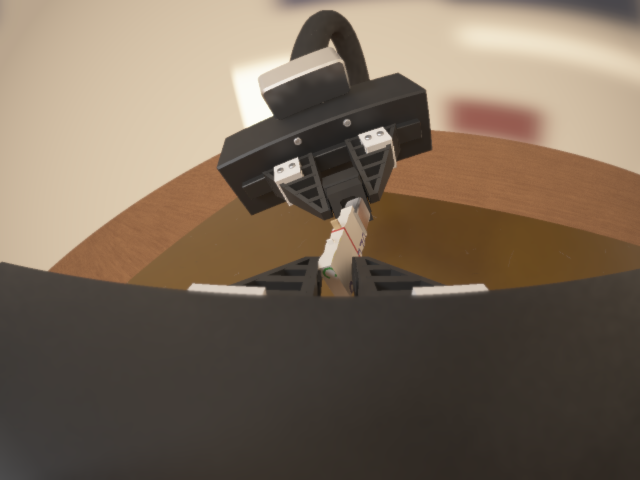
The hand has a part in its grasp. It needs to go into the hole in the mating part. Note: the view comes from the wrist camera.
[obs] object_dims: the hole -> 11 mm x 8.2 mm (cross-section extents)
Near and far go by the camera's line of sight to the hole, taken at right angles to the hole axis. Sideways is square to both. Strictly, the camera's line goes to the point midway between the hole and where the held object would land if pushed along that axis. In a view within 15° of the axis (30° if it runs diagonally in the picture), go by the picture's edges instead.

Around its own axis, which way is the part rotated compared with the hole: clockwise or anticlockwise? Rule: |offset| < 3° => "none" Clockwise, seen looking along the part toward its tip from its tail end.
anticlockwise

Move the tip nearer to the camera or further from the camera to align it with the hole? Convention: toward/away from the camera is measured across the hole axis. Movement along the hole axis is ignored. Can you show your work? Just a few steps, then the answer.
Tip at (358, 209), hole at (351, 207)
Gap along the axis ≈ 13.0 mm
Pushed straight in, it lands at (354, 200)
Its miss has a component of 5.7 px nearer to the camera
Scale that way ≈ 1.88 px/mm
Offset = 5.7 / 1.88 = 3.0 mm
Answer: further

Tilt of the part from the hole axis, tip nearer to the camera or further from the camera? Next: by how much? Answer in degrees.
nearer, 1°

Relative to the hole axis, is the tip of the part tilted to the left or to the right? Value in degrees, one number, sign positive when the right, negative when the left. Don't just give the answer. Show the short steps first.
Tip at (358, 209)
50 mm back along its center line: (334, 283)
If it were straight, that would be at (383, 268)
The difference has a component of 51.7 px to the left
At about 3.43 px/mm, that's 51.7 / 3.43 = 15.1 mm
Its tail end leans asin(15.1 / 50) = 18° that way, so its tip points to the right
Answer: +18

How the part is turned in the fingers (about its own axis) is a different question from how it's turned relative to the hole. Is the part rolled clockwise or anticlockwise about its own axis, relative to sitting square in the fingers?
anticlockwise

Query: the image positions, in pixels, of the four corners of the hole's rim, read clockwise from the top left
(339, 201), (355, 195), (361, 214), (346, 220)

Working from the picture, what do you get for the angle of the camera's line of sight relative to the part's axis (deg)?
27°

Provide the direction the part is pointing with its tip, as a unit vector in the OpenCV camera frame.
[0.26, -0.53, 0.81]
